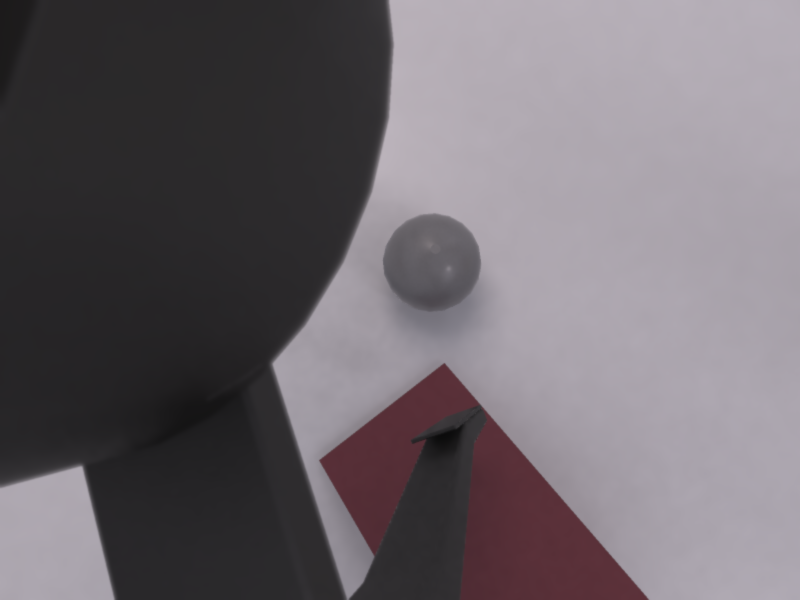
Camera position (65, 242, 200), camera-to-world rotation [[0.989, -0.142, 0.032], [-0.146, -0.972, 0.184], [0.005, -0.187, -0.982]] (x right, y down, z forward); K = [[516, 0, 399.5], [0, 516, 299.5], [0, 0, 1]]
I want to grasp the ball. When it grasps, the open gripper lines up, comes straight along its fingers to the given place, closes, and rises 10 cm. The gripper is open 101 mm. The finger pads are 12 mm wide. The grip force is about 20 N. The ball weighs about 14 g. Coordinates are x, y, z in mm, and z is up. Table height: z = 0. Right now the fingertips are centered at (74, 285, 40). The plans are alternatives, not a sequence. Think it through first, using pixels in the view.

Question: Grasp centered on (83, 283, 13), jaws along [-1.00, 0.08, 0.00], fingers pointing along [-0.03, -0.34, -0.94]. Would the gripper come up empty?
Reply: Open fingertips: (292, 288) and (563, 272)
Their height above the table: 13 mm
Way in: clear.
The fingers overlap it by 24 mm from their tips.
Width at the pads: 35 mm
Once gripped, the pads press on it head-on.
Weight: about 14 g
Center of mass: (431, 262)
The pads can hold that.
Answer: No

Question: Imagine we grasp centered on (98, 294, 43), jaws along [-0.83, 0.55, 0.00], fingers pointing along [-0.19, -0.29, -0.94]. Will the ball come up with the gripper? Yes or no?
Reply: Open fingertips: (334, 155) and (624, 283)
Their height above the table: 43 mm
Way in: clear.
Between the pads: nothing. They close 10 mm short of it.
Answer: No

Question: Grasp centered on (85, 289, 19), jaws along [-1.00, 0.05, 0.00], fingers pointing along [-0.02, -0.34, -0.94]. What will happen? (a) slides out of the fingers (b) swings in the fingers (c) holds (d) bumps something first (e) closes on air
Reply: Open fingertips: (294, 273) and (571, 246)
Their height above the table: 19 mm
Way in: clear.
The fingers overlap it by 16 mm from their tips.
Width at the pads: 34 mm
Once gripped, the pads press on it about 10° from head-on.
Weight: about 14 g
Center of mass: (431, 262)
The pads can hold that.
Answer: c
